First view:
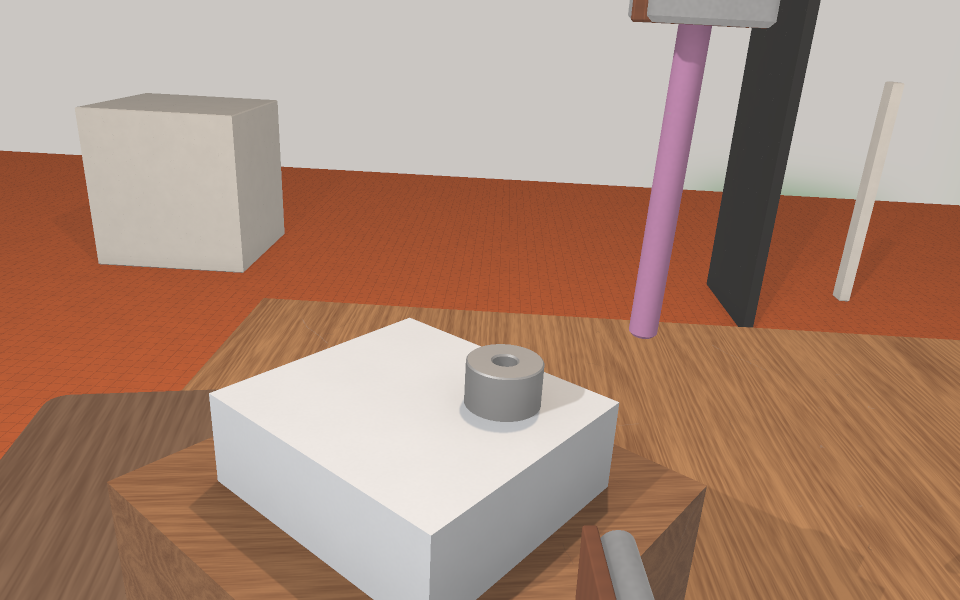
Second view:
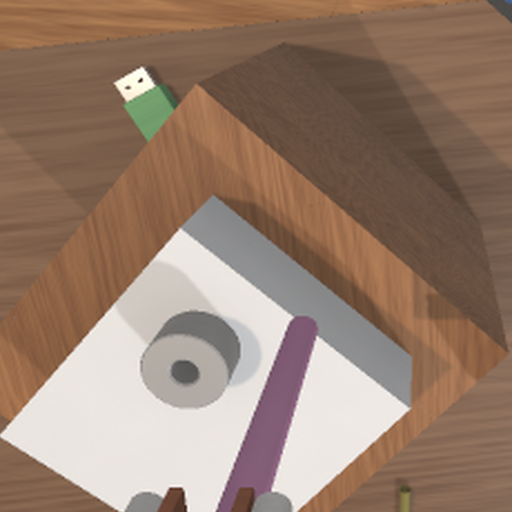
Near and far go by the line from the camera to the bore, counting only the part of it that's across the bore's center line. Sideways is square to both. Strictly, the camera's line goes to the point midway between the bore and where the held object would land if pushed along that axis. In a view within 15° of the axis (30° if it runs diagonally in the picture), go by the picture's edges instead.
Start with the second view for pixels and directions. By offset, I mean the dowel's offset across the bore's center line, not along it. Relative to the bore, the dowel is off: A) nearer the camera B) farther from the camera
A
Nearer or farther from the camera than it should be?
nearer
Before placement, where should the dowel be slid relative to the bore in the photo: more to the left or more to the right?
It should be slid more to the left.
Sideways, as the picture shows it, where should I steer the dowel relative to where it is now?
Further left
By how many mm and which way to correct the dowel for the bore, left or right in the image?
17.8 mm left
